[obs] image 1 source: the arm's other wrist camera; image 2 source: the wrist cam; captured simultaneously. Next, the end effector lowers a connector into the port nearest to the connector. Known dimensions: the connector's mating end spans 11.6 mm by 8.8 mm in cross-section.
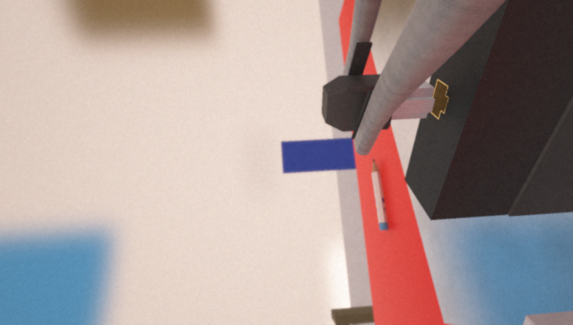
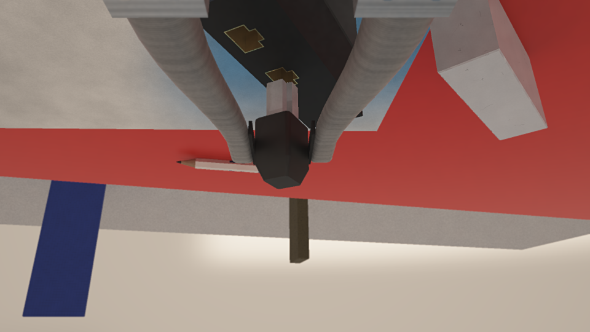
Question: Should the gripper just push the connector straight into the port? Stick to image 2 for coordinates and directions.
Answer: Yes. It's lined up and straight, so push it straight in.
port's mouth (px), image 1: (438, 99)
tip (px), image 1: (426, 99)
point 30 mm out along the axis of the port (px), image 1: (357, 103)
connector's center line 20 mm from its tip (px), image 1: (373, 102)
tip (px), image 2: (281, 88)
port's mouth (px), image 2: (281, 78)
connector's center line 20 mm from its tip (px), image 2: (282, 135)
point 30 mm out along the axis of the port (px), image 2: (281, 150)
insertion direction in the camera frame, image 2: [-0.01, -0.93, 0.38]
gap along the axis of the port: 0.0044 m
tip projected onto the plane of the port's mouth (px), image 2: (281, 78)
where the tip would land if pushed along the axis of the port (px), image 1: (438, 99)
